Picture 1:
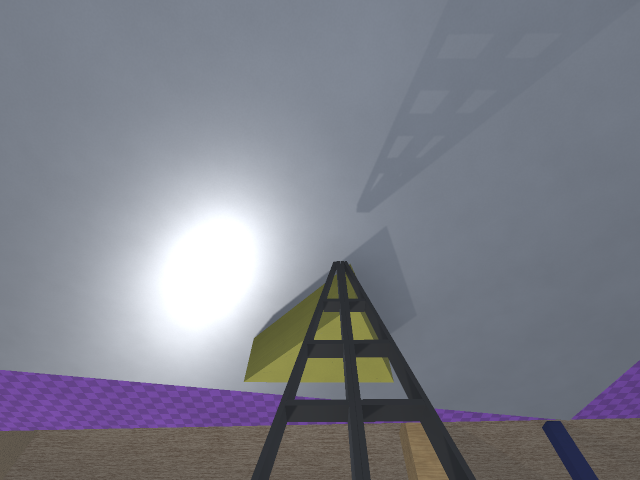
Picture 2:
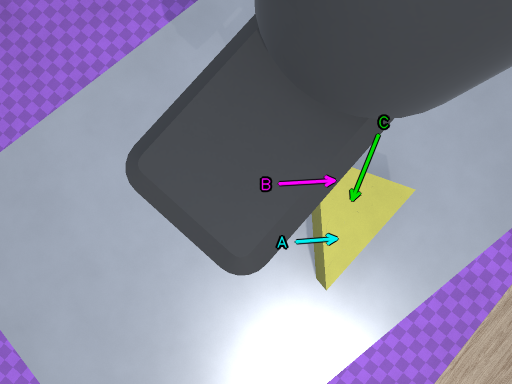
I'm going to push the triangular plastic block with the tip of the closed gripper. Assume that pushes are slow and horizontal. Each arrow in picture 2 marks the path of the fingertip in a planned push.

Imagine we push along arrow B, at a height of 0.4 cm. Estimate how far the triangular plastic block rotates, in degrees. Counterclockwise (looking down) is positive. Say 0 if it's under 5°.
-29

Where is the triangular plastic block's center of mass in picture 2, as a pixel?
[345, 210]
